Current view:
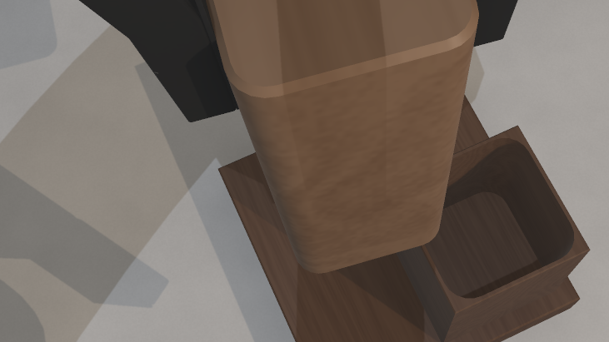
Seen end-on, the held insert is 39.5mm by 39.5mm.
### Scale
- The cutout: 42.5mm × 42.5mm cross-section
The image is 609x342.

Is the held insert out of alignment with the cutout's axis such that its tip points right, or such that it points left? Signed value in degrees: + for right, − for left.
0.3
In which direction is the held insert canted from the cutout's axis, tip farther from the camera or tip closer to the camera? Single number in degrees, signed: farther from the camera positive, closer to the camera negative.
-0.6
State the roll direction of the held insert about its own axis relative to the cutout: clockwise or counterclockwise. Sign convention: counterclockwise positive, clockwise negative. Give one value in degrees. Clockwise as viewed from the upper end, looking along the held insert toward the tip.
-9.0
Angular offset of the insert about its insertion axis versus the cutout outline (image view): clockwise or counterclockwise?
clockwise
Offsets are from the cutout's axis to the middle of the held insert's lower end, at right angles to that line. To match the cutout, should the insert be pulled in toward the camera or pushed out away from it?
Pushed out
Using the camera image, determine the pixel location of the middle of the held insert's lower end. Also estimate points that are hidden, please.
(354, 192)
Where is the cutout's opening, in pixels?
(487, 215)
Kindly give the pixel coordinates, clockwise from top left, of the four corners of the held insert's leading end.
(270, 150), (399, 115), (440, 236), (305, 275)
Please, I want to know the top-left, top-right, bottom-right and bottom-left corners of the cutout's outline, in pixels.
(393, 184), (516, 129), (584, 247), (457, 307)
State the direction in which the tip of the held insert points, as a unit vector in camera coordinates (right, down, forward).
[0.02, 0.31, 0.95]
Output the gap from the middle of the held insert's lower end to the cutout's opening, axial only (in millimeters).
26.3 mm
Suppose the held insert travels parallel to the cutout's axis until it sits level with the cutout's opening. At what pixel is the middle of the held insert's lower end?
(357, 223)
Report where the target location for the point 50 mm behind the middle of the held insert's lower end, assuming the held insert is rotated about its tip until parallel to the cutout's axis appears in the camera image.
(345, 109)
